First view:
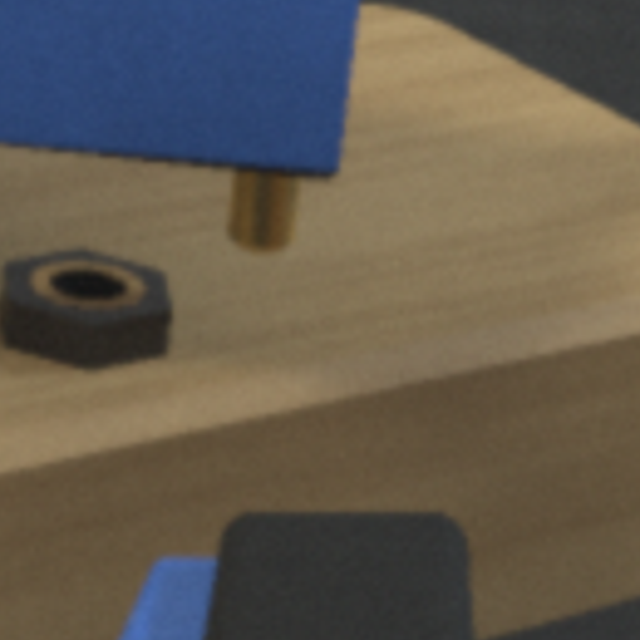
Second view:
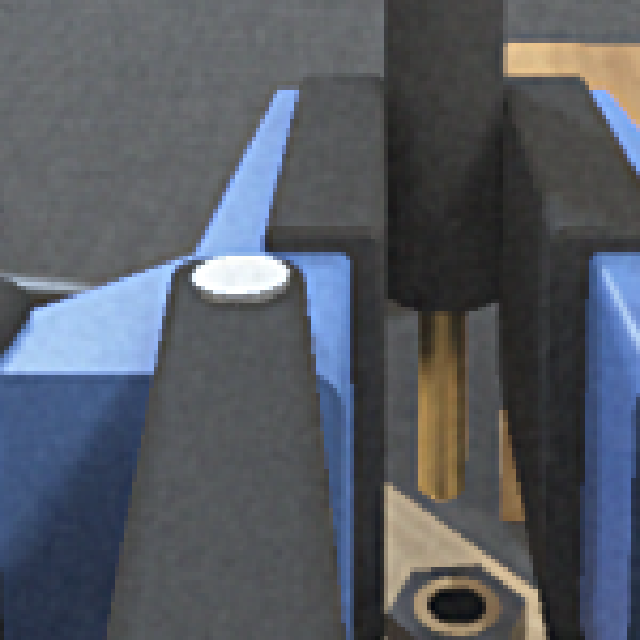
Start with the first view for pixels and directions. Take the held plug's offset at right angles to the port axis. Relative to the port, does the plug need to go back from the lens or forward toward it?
Forward toward the lens, 0.7 mm.
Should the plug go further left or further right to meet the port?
left
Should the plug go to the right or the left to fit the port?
It should go to the left.
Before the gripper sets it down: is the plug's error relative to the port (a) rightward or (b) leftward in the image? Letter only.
a
